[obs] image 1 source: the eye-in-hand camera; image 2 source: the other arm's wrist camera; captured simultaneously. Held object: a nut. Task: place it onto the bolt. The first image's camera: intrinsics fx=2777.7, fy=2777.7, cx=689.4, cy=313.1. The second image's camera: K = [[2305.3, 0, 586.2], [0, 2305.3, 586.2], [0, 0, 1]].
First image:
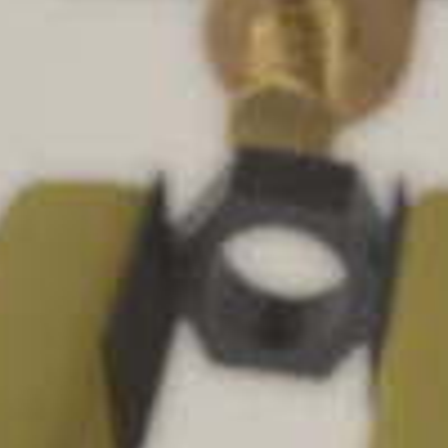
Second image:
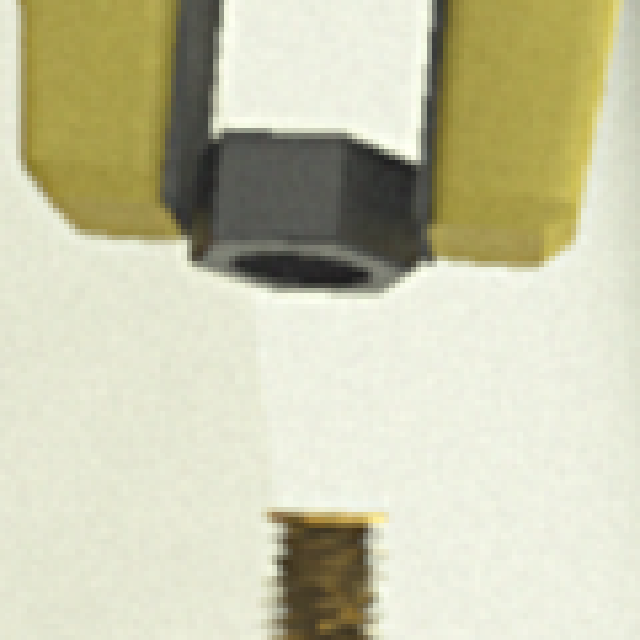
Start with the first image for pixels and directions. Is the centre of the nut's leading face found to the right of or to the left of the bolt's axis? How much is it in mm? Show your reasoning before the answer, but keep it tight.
Leading end at [290, 235], bolt at [278, 135]
Gap along the axis ≈ 11.0 mm
Pushed straight on, it lands at [310, 155]
Its miss has a component of 36.7 px right
Scale that way ≈ 19.62 px/mm
Offset = 36.7 / 19.62 = 1.9 mm
=> right, 1.9 mm
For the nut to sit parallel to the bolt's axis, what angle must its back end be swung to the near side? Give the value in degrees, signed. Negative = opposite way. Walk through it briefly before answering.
If it were straight, the nut would be seen about 23° from end-on
It's seen about 32° from end-on
Its back end leans 32 - 23 = 9° to the far side, so its leading end points to the near side
=> 9
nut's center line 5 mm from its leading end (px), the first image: [277, 290]
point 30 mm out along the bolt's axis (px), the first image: [206, 381]
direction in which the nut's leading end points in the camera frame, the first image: [0.00, -0.54, 0.84]
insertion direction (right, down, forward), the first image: [-0.04, -0.40, 0.92]
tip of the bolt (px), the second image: [326, 510]
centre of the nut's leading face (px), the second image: [301, 270]
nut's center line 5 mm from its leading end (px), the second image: [310, 164]
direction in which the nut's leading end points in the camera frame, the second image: [-0.07, 0.99, -0.12]
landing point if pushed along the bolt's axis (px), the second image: [293, 509]
